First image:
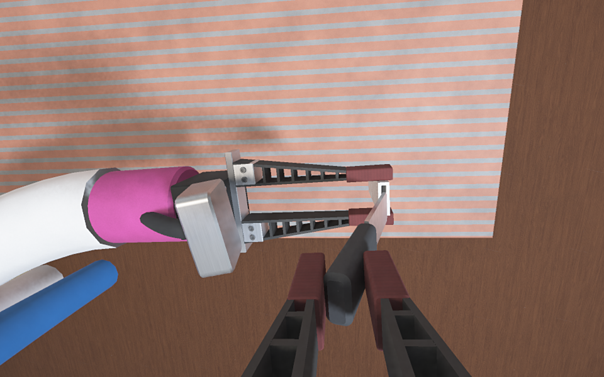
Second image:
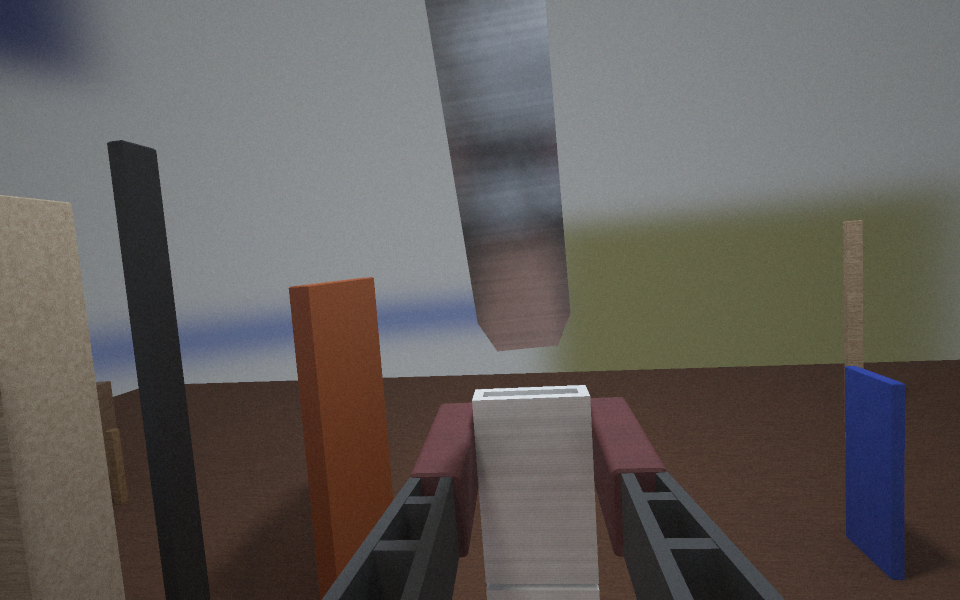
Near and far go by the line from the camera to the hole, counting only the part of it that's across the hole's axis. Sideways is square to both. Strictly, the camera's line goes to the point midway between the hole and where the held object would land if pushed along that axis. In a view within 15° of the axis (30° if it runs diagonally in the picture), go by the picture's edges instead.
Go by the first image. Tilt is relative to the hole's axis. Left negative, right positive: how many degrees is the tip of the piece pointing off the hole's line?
13°

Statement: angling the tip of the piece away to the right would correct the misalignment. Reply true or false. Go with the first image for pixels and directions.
false

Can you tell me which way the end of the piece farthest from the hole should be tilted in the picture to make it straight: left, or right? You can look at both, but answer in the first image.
Right

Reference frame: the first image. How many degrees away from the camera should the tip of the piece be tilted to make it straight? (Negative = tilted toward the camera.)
-10°

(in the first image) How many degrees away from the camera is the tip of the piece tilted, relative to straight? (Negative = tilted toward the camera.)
10°

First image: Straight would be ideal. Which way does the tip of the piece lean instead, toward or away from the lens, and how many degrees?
Away from the lens, 10°
